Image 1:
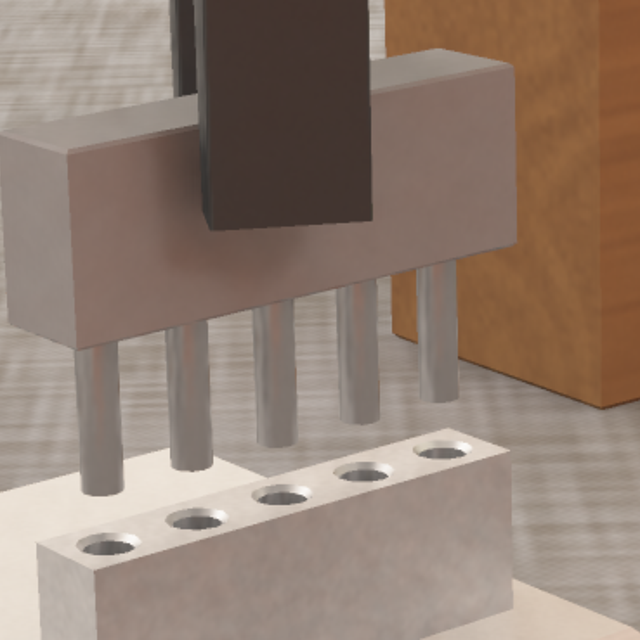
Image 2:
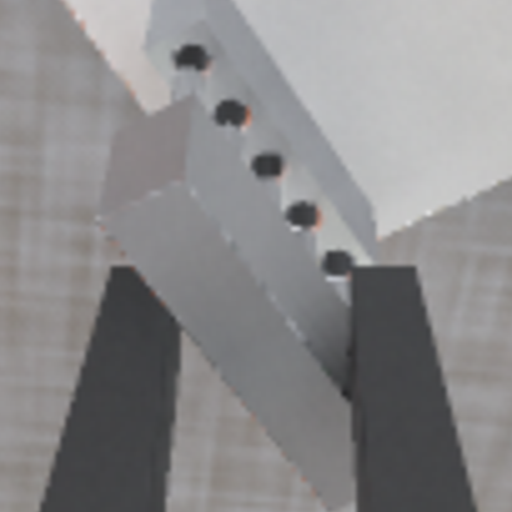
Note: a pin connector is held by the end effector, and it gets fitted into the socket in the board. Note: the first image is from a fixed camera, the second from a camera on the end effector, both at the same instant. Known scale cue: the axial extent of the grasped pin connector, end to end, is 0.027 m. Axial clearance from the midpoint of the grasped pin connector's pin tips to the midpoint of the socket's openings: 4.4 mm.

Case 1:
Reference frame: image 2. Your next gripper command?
It's lined up and straight, so guide it straight in.
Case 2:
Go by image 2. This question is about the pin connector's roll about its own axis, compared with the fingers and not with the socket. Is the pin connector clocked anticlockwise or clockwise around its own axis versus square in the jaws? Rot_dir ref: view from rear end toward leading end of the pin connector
Anticlockwise
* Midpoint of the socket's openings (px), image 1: (282, 494)
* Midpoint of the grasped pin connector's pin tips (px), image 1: (277, 441)
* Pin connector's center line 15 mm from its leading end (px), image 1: (270, 251)
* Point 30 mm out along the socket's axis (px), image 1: (269, 112)
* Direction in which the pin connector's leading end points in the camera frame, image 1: [0.03, 0.97, 0.24]
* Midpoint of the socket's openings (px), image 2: (267, 168)
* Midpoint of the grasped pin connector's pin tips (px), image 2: (266, 189)
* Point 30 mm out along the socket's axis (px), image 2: (265, 352)
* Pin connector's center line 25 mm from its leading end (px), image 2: (263, 345)
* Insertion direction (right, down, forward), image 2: [0.00, -0.47, 0.88]
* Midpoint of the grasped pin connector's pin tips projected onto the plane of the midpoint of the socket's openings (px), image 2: (266, 167)
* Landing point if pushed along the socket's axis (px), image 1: (279, 495)
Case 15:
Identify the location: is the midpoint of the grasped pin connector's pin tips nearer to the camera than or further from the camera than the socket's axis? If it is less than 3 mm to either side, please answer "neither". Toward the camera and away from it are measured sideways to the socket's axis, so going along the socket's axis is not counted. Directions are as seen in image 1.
neither
